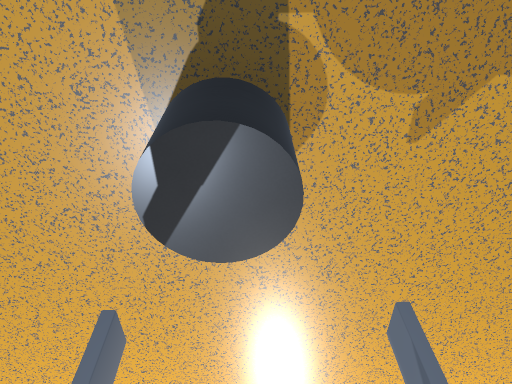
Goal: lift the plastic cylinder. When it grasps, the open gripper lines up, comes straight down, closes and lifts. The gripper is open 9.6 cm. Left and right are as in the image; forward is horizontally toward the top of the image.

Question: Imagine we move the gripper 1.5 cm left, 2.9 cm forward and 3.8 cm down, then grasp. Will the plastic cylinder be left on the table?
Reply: No

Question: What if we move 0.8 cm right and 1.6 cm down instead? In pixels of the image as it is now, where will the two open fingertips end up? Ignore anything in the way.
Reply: [153, 291] and [396, 284]

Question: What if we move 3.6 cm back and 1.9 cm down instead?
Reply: [150, 339] and [360, 333]

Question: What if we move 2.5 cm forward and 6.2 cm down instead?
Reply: [149, 177] and [357, 171]

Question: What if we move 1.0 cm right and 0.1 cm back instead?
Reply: [149, 328] and [416, 320]

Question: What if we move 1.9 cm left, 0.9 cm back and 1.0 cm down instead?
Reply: [85, 319] and [330, 312]

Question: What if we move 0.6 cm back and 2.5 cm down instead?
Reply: [142, 284] and [367, 278]

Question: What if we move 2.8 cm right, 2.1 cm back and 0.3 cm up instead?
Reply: [203, 365] and [453, 358]
